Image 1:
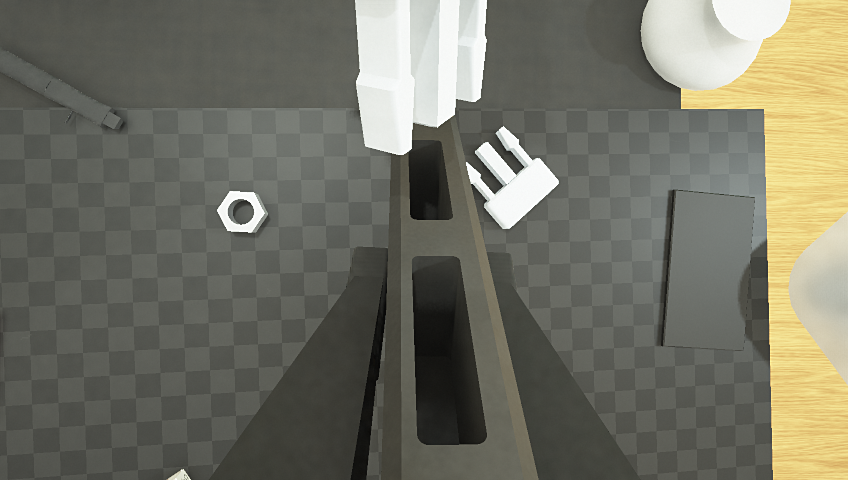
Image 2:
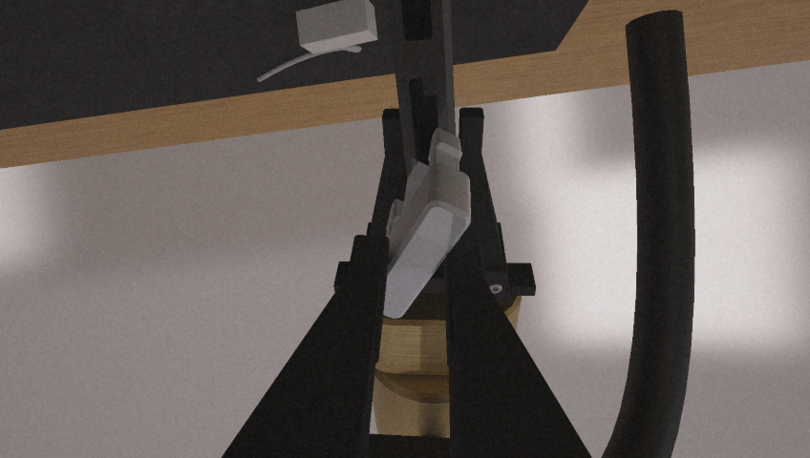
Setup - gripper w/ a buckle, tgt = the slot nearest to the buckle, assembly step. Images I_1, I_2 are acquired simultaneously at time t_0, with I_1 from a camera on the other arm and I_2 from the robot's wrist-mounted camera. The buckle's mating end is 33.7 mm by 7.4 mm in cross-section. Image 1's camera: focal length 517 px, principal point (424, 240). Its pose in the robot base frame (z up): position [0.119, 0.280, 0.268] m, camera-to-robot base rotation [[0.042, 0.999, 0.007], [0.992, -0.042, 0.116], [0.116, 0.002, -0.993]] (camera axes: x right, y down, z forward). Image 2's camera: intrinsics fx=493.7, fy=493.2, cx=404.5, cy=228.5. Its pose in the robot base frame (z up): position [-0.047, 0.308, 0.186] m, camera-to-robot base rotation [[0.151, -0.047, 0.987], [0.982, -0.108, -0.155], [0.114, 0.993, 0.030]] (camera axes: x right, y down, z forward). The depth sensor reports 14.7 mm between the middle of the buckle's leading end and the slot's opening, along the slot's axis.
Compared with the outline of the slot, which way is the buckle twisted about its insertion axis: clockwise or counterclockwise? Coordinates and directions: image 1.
It's twisted clockwise.
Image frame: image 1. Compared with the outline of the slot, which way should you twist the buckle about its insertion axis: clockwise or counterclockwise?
Twist it counterclockwise.
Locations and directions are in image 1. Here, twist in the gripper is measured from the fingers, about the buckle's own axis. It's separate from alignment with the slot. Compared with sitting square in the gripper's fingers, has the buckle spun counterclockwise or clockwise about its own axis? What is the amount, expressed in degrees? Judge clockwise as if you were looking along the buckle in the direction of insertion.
clockwise, 23°
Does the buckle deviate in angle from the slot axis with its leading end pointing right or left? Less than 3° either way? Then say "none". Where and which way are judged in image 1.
none
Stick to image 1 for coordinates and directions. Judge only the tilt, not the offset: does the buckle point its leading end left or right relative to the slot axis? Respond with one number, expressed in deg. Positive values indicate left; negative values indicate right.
-2
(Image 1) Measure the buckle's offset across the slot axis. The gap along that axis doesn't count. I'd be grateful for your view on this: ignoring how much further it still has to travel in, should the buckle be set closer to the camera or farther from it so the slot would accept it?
farther
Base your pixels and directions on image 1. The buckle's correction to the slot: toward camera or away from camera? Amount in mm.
Away from camera, 6 mm.
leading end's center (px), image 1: (428, 119)
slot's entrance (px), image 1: (427, 174)
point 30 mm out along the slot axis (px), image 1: (434, 20)
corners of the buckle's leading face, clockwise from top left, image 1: (363, 145), (448, 90), (481, 97), (402, 155)
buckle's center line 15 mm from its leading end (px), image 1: (428, 31)
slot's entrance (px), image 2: (426, 131)
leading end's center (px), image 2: (423, 174)
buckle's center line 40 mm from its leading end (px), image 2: (413, 264)
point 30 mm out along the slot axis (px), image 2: (423, 183)
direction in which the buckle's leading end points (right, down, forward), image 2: [0.09, -0.61, 0.79]
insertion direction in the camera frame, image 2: [0.06, -0.61, 0.79]
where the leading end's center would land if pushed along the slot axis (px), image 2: (425, 150)
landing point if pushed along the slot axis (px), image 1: (425, 189)
